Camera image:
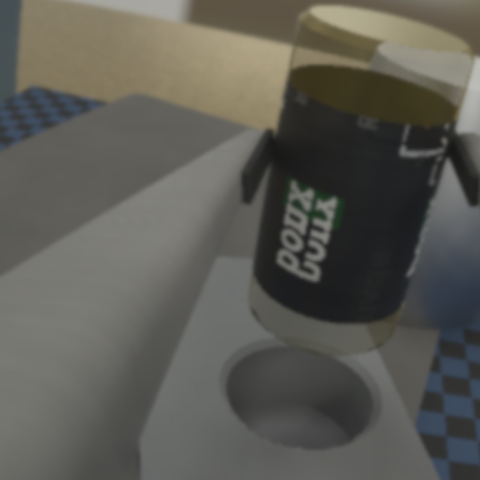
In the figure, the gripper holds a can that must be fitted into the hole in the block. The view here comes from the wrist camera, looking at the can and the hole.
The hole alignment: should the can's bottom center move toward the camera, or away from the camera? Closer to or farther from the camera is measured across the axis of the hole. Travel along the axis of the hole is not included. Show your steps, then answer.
Bottom at [321, 312], hole at [301, 388]
Gap along the axis ≈ 26.1 mm
Pushed straight in, it lands at [305, 384]
Its miss has a component of 4.8 px away from the camera
Scale that way ≈ 2.33 px/mm
Offset = 4.8 / 2.33 = 2.1 mm
Final answer: toward
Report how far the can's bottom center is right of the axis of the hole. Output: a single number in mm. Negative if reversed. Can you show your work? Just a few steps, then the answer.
Bottom at [321, 312], hole at [301, 388]
Gap along the axis ≈ 26.1 mm
Pushed straight in, it lands at [305, 384]
Its miss has a component of 2.5 px right
Scale that way ≈ 3.57 px/mm
Offset = 2.5 / 3.57 = 0.7 mm
Final answer: 0.7
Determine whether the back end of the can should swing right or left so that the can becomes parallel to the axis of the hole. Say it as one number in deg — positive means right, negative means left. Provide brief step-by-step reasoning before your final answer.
Bottom at [321, 312]
50 mm back along its center line: [363, 134]
If it were straight, that would be at [363, 134]
The difference has a component of 0.0 px left
At about 4.4 px/mm, that's 0.0 / 4.4 = 0.0 mm
Its back end leans asin(0.0 / 50) = 0° that way
Final answer: 0
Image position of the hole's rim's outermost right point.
[375, 404]
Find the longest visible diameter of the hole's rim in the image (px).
150 px
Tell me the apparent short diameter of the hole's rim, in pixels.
99 px
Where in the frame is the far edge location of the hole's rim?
[311, 344]
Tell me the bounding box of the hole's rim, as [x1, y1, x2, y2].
[226, 341, 374, 443]
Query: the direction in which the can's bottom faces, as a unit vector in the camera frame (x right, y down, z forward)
[-0.23, 0.90, 0.36]
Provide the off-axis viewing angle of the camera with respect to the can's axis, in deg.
55 degrees
